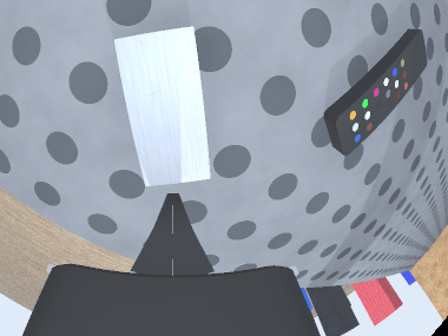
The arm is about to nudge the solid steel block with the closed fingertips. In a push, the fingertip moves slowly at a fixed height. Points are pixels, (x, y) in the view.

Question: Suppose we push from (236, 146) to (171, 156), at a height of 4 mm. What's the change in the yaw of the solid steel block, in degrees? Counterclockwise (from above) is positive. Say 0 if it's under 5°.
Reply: -30
